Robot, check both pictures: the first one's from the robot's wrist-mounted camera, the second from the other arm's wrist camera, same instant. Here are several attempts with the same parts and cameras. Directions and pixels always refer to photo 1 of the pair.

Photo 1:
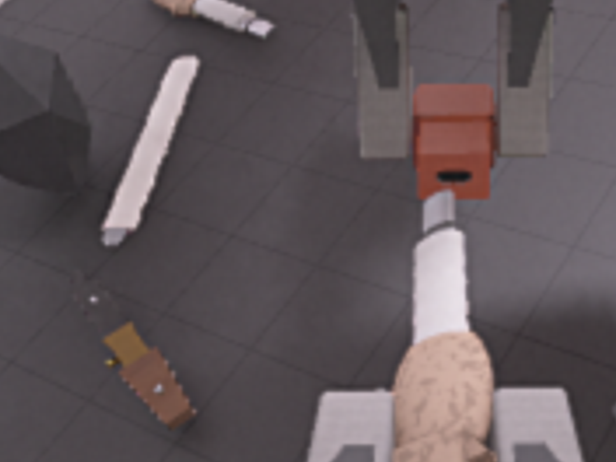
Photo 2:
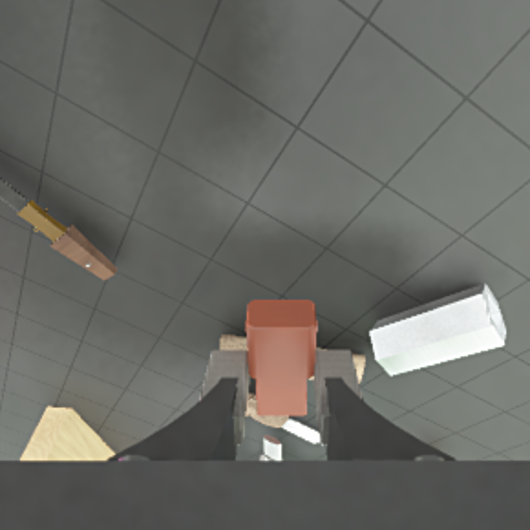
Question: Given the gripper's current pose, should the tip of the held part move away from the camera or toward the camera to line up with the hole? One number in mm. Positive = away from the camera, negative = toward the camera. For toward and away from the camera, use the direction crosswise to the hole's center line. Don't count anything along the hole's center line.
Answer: 1.9
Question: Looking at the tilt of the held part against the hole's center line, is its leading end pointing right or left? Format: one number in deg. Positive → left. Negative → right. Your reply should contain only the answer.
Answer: 1
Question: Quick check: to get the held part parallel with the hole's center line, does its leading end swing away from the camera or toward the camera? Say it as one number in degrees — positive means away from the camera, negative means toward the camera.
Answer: 9
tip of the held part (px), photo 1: [438, 198]

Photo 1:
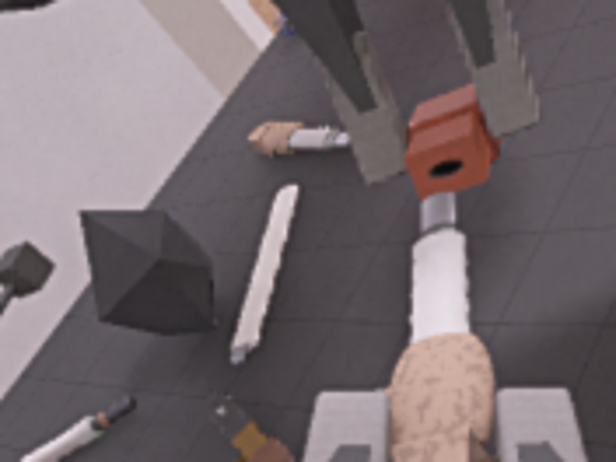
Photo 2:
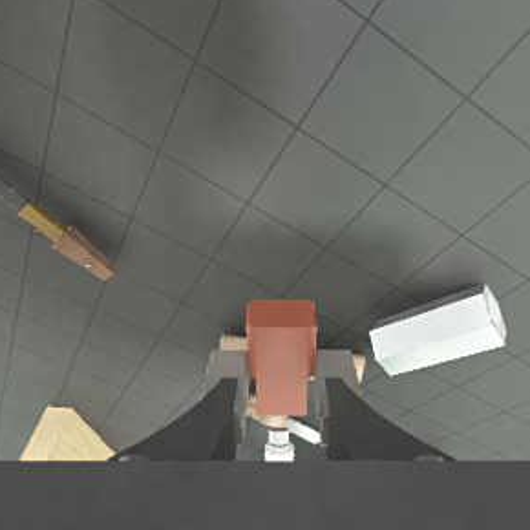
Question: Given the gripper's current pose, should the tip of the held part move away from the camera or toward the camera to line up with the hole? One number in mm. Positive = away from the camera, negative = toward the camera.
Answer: -1.1
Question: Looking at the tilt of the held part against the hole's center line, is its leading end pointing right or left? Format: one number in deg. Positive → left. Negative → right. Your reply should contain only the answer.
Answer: 10
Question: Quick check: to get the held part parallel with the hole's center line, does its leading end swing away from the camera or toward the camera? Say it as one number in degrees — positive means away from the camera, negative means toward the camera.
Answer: 14
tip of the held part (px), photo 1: [438, 198]
